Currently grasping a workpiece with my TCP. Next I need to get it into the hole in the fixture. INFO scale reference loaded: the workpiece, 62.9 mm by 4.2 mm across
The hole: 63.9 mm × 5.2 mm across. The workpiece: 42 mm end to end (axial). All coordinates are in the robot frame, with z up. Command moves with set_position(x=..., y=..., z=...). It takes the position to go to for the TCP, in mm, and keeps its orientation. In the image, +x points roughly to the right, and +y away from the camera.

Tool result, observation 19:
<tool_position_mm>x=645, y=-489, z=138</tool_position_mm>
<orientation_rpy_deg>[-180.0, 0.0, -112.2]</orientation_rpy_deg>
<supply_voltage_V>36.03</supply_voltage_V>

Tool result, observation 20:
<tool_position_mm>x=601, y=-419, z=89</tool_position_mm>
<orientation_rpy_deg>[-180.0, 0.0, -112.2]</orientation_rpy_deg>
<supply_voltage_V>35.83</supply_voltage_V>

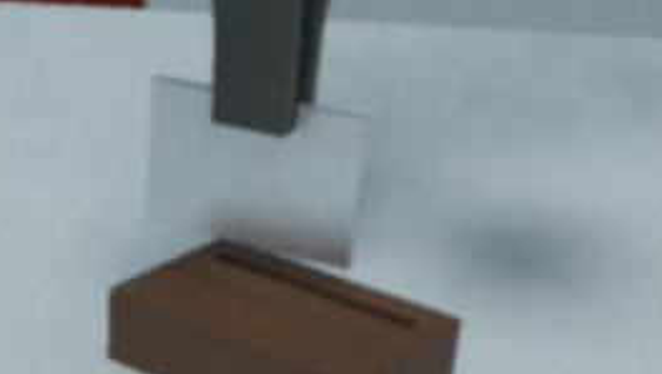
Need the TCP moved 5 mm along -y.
set_position(x=601, y=-424, z=89)
